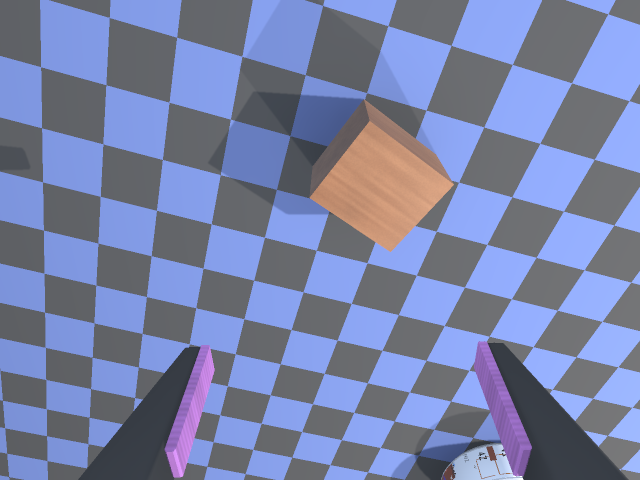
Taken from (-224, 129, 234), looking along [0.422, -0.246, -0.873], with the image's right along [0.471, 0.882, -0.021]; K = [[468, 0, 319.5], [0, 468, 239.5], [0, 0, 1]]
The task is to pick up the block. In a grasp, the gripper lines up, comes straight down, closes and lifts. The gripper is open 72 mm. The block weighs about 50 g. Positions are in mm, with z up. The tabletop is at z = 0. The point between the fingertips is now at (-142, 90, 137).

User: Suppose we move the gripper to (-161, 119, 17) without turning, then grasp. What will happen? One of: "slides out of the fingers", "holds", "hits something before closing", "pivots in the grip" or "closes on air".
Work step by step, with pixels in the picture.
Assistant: Open fingertips: (298, 128) and (453, 123)
Their height above the table: 17 mm
Way in: clear.
The fingers overlap it by 24 mm from their tips.
They meet a corner or a slope.
That's too steep for friction to hold.
Answer: slides out of the fingers
